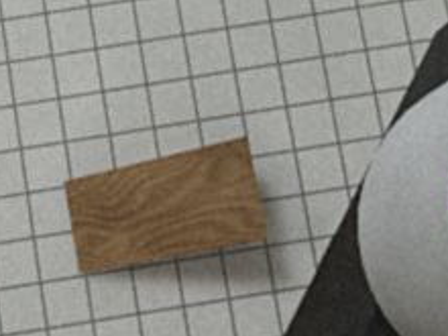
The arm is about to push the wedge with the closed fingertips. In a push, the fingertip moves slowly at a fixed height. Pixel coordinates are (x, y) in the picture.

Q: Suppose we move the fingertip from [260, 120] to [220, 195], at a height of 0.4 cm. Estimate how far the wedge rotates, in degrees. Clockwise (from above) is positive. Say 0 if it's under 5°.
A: 18
